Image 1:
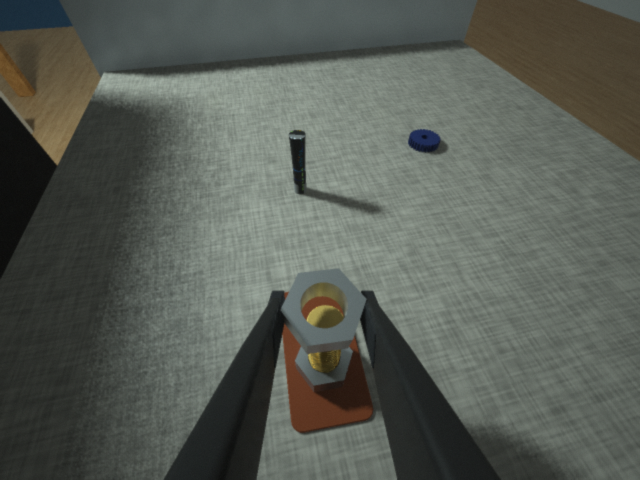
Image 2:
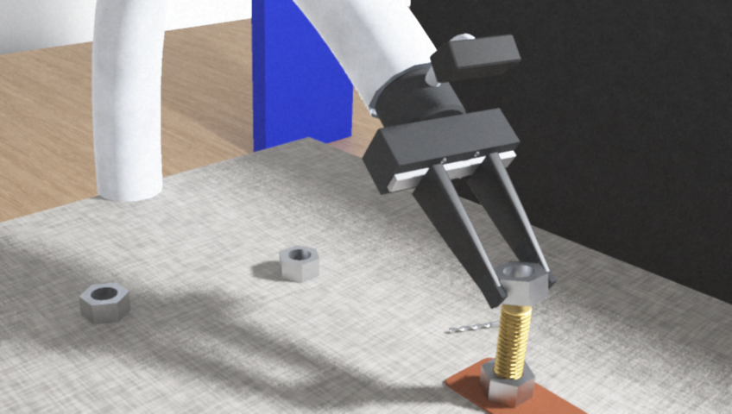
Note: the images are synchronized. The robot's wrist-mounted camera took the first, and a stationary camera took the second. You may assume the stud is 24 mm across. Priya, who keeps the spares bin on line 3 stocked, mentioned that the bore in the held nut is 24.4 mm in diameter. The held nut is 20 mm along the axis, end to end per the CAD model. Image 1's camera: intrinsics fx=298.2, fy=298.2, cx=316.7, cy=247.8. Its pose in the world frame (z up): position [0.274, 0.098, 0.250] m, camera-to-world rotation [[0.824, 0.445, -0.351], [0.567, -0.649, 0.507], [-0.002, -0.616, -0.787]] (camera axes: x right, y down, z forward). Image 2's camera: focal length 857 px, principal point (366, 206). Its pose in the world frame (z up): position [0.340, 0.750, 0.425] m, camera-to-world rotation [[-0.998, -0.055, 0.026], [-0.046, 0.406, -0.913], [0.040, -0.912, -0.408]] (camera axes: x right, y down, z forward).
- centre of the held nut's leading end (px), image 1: (322, 316)
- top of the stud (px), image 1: (325, 322)
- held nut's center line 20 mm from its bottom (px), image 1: (324, 304)
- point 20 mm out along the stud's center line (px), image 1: (326, 306)
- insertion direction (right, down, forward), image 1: [0.00, 0.62, 0.79]
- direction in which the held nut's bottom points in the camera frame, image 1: [-0.03, 0.50, 0.87]
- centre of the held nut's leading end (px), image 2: (519, 295)
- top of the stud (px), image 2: (516, 306)
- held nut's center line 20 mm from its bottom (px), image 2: (519, 271)
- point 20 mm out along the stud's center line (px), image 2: (519, 284)
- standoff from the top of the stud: 9.6 mm
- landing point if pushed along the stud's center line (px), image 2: (518, 305)
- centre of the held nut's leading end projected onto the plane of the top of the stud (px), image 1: (322, 323)
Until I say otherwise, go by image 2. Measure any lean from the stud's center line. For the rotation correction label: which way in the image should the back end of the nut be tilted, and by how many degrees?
Right, 7°
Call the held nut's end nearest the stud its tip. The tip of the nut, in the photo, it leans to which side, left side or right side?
right
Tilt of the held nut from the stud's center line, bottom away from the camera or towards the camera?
towards
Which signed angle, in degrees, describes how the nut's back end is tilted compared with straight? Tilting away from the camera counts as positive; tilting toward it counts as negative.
+4°
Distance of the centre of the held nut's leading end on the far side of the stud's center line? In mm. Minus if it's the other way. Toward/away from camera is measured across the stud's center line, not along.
+2.1
